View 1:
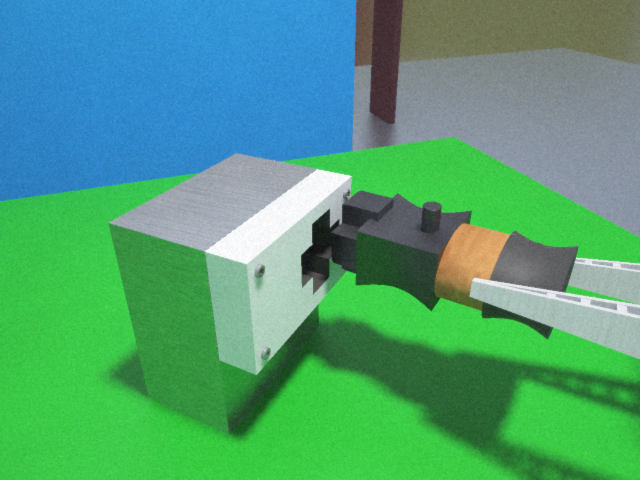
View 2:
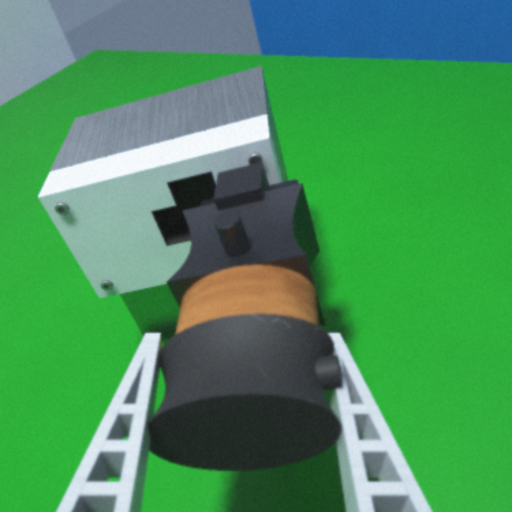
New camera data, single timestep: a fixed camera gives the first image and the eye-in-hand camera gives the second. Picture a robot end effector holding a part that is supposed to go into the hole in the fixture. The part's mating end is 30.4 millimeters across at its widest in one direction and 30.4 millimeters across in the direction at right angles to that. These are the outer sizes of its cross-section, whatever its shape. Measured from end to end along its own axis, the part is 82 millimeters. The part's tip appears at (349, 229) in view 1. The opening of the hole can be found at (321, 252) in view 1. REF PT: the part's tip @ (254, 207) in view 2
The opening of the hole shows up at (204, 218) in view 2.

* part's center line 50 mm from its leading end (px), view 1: (470, 264)
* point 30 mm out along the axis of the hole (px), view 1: (394, 271)
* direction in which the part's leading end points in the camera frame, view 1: [-0.85, -0.26, 0.46]
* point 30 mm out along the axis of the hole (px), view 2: (200, 278)
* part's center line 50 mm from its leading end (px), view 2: (246, 323)
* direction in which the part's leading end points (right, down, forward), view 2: [0.06, -0.70, 0.71]
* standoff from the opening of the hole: 4.0 mm
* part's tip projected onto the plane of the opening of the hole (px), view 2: (254, 200)
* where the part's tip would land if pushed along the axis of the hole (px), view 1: (340, 227)
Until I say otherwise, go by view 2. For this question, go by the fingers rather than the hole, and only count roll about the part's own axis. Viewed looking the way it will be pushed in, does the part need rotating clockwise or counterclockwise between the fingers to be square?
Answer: clockwise
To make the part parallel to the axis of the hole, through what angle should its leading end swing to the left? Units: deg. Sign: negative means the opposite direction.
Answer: 4
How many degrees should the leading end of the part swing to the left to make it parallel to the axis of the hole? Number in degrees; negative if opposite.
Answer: 4
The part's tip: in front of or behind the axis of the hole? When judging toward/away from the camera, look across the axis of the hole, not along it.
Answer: in front
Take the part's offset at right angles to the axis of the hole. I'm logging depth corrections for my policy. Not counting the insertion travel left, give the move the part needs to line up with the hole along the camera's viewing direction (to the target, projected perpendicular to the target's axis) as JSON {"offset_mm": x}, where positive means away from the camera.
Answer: {"offset_mm": 7.1}
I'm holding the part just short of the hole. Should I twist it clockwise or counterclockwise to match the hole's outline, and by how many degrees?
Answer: Clockwise, 2 degrees.
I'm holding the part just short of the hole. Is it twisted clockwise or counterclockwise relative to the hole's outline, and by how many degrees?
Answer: Counterclockwise, 2 degrees.
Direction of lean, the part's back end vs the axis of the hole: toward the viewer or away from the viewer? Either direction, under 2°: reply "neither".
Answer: neither
